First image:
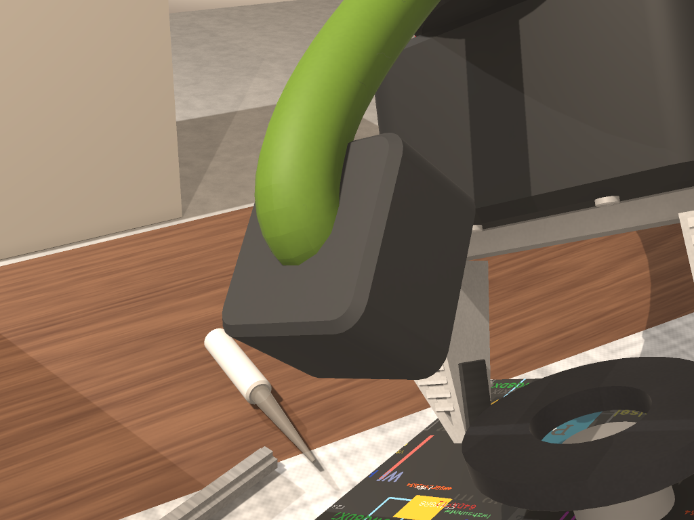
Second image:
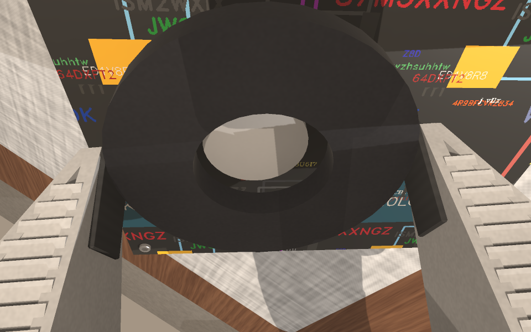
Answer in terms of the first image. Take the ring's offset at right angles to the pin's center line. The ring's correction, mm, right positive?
1.3 mm
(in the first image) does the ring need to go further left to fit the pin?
no
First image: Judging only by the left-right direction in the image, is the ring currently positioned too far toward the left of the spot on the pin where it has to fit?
Yes
